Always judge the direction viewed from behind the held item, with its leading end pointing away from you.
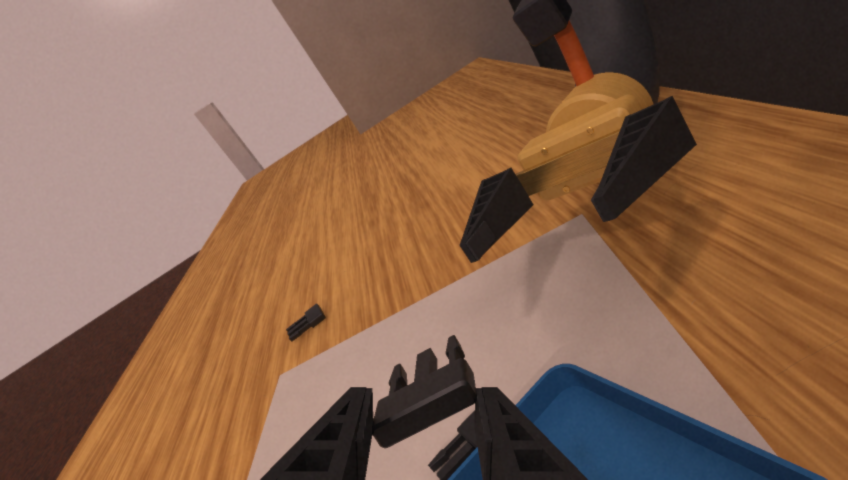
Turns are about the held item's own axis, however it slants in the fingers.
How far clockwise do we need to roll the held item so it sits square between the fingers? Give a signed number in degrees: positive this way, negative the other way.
30

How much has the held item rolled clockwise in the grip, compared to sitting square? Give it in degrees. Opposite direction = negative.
-30
